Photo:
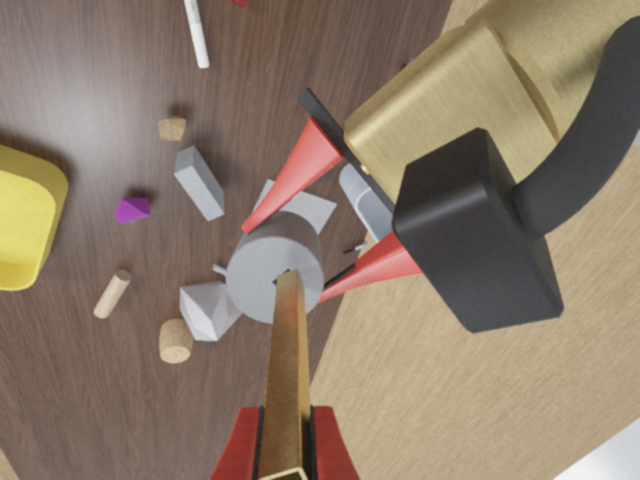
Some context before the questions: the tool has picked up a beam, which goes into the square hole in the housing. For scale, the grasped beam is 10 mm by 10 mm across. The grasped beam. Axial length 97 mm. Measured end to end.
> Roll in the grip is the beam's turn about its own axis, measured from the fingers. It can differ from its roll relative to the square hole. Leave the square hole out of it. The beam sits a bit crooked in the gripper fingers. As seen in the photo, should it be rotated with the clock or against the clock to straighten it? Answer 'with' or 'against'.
with

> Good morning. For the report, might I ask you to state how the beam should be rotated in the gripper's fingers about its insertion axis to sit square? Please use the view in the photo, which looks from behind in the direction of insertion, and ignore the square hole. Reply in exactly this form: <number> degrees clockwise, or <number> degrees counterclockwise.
21 degrees clockwise

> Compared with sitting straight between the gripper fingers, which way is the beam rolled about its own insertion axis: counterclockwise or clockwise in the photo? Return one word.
counterclockwise

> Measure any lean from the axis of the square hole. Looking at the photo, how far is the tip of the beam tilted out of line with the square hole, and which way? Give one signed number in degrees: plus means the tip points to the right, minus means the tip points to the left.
-2°

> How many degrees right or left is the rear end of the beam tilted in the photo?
2° right.

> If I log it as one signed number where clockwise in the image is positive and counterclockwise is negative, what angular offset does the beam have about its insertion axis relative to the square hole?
23°

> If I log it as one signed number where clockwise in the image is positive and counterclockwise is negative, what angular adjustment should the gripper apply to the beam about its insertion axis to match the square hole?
-23°

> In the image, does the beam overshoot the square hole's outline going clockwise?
Yes.

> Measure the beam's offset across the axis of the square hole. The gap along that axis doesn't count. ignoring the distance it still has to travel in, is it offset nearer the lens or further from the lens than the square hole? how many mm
nearer the lens, 5.8 mm

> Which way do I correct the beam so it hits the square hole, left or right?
left
